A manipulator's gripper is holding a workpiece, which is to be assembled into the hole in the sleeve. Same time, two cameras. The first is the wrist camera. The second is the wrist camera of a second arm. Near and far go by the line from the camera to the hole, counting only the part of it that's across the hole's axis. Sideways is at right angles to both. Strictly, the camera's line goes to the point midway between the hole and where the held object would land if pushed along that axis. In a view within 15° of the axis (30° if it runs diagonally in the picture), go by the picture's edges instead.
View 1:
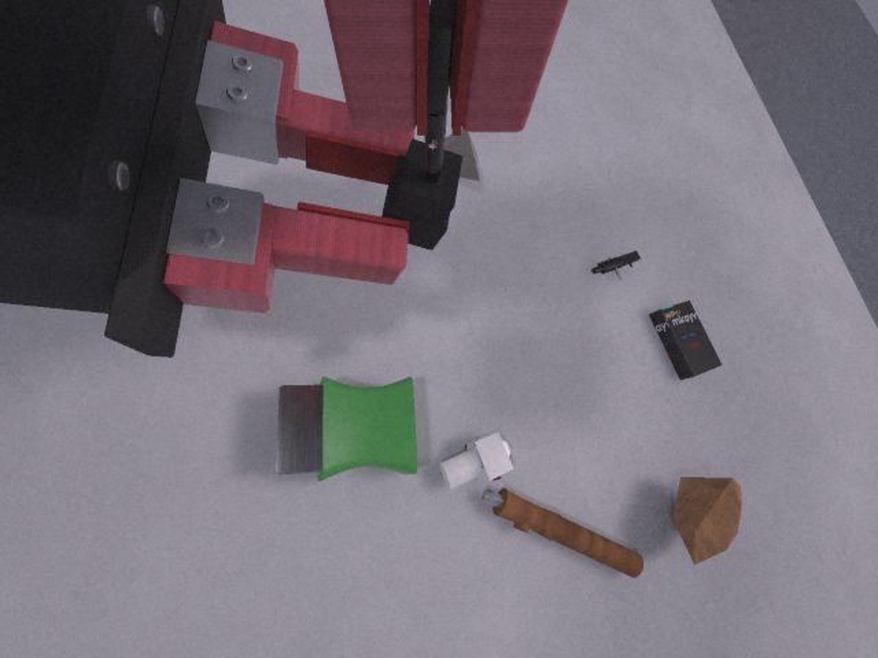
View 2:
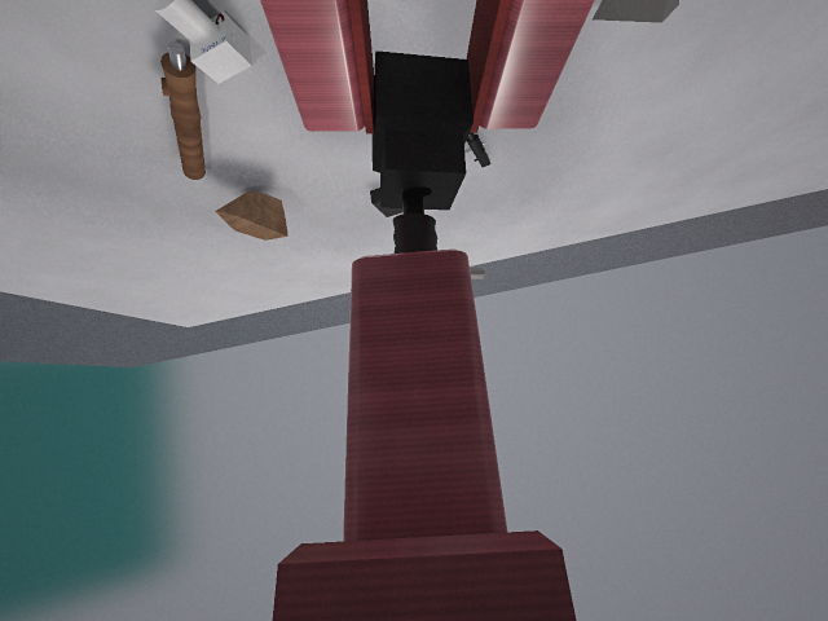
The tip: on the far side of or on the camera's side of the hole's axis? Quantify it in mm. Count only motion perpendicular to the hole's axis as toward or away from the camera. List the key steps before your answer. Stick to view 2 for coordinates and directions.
View 2: tip at (412,193), hole at (420,191)
View 1: tip at (433,176), hole at (433,172)
Let g be the gap along the axis, d the offset away from view 2's camera, and s the offset to the right in view 2
s ≈ -1.5 mm
In view 2 it looks 0.3 mm out along the axis: 0.86 g + 0.51 d + 0.01 s = 0.3
In view 1 it looks 0.4 mm across the axis (right is positive): 0.91 d - 0.41 s = 0.4
Solving: g = 0.5 mm, d = -0.2 mm
Answer: 0.2 mm to the camera's side
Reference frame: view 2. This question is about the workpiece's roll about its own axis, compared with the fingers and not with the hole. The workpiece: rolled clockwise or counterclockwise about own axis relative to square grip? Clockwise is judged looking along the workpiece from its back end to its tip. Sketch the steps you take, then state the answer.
Across its tip, its midline runs from (402,193) to (422,194)
Square in the fingers, that would run from (402,194) to (422,192)
So it's rolled about 10° clockwise
Answer: clockwise
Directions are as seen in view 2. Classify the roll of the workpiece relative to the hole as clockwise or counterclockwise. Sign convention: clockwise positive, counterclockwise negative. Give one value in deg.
-1
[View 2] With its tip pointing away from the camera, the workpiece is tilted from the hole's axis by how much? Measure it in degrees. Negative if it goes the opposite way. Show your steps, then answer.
If it were straight, the workpiece would be seen about 59° from end-on
It's seen about 44° from end-on
Its back end leans 59 - 44 = 15° towards the camera, so its tip points away from the camera
Answer: 15
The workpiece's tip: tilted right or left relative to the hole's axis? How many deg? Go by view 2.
1° left
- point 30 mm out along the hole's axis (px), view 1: (485,73)
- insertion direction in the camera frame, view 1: [-0.29, 0.20, 0.93]
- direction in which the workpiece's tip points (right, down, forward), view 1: [-0.04, 0.23, 0.97]
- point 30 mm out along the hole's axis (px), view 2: (427,354)
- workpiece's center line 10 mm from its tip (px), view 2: (415,236)
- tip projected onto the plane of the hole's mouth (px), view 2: (412,191)
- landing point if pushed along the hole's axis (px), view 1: (432,177)
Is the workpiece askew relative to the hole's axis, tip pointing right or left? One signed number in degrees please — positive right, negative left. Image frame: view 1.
14
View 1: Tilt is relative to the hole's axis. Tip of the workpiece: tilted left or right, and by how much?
Right by 14°
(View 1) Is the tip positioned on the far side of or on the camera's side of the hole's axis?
camera's side
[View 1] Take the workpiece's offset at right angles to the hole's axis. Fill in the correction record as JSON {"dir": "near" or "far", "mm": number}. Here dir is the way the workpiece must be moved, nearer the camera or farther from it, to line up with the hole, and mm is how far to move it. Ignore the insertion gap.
{"dir": "far", "mm": 1.4}
